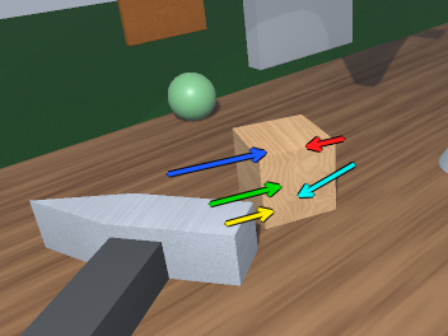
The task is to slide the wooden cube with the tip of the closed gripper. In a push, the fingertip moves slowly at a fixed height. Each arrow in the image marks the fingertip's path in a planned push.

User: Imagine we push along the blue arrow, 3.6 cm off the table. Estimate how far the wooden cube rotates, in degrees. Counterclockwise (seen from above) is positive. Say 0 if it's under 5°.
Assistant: 0
